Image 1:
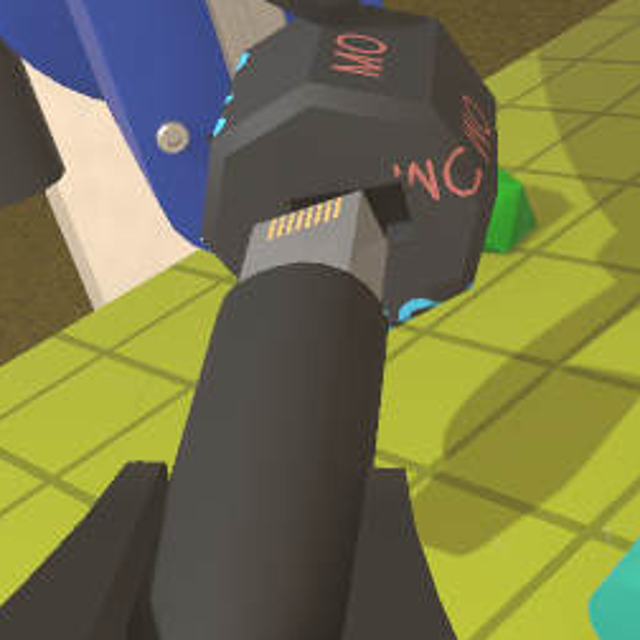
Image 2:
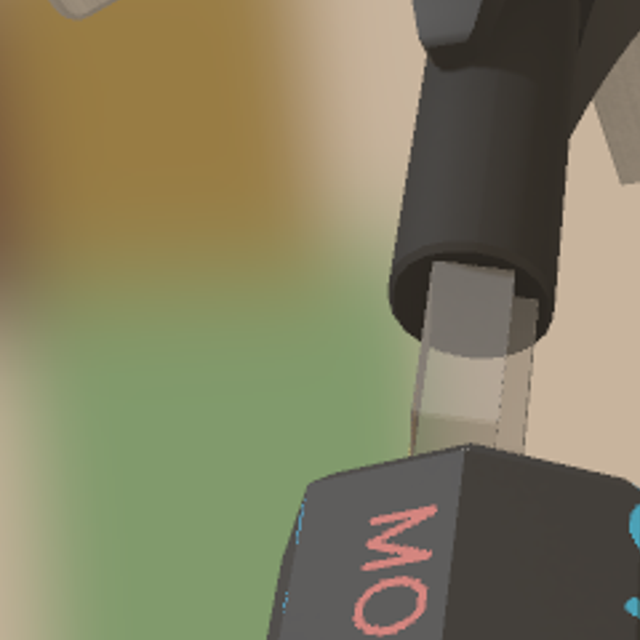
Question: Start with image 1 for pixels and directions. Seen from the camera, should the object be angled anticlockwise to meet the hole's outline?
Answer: No

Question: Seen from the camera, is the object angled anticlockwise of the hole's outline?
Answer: Yes

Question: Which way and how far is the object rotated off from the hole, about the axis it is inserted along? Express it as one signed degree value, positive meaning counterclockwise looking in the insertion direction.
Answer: +11°

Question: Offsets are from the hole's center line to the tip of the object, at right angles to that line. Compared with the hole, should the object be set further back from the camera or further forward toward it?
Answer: Further back

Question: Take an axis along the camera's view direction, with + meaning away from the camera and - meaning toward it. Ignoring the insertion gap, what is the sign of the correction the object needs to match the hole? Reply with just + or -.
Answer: +

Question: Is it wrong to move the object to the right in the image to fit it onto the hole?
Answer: No

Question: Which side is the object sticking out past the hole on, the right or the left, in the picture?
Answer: left
